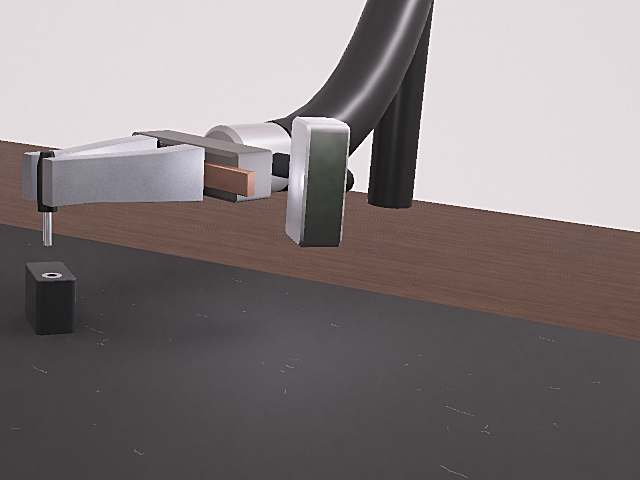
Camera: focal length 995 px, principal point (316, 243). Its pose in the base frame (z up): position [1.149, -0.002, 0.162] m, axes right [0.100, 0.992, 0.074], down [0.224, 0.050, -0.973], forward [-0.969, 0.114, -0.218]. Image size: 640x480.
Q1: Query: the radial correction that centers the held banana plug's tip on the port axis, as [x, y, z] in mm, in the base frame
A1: [-1.8, 2.2, 0.0]

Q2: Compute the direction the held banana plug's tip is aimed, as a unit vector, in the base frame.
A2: [-0.01, 0.02, -1.00]

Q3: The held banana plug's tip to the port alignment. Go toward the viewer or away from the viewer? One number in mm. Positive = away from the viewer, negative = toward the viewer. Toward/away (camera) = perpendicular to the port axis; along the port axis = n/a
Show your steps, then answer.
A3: Tip at (47, 246), port at (52, 275)
Gap along the axis ≈ 15.5 mm
Pushed straight in, it lands at (46, 276)
Its miss has a component of 0.7 px toward the viewer
Scale that way ≈ 0.52 px/mm
Offset = 0.7 / 0.52 = 1.3 mm
Answer: 1.3

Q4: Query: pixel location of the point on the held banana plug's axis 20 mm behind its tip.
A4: (47, 206)

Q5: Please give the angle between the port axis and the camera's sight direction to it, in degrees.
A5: 75

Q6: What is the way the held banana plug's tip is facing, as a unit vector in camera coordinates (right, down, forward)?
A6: [-0.06, 0.97, 0.23]

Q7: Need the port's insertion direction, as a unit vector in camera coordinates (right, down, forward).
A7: [-0.07, 0.97, 0.22]

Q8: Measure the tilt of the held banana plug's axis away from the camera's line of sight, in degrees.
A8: 76

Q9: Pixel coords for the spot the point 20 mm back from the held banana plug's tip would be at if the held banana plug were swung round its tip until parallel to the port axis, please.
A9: (48, 206)
